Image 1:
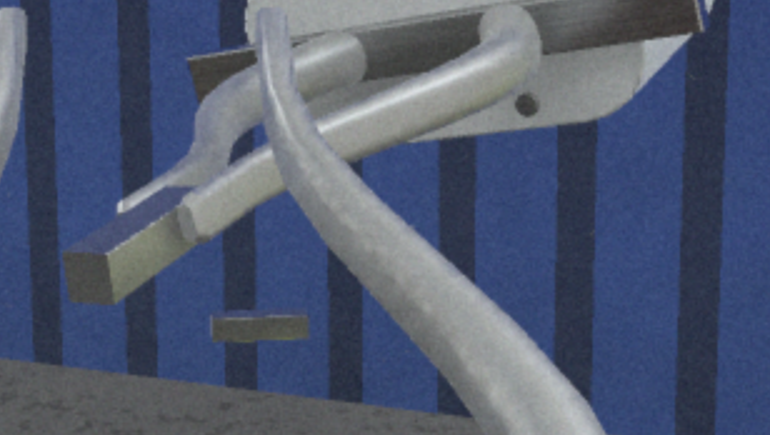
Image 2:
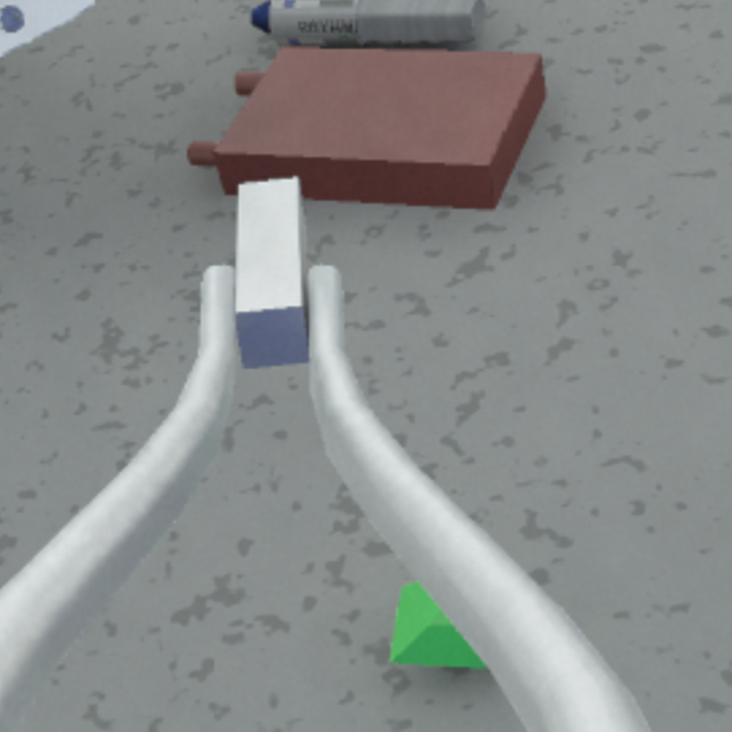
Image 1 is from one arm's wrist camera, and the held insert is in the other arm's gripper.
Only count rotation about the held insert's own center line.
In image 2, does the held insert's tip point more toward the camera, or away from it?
away

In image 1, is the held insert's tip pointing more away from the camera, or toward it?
toward

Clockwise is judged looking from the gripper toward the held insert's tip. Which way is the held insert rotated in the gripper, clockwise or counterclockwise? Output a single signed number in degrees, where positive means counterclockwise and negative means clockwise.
7.5
